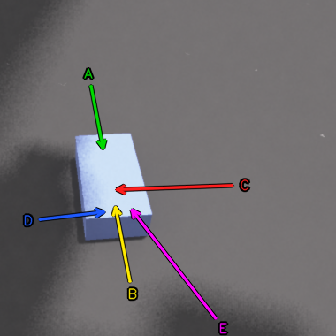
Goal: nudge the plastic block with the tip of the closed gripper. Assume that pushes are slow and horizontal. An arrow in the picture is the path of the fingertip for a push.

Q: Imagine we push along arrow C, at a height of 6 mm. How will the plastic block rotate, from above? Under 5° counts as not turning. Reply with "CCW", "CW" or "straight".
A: CW
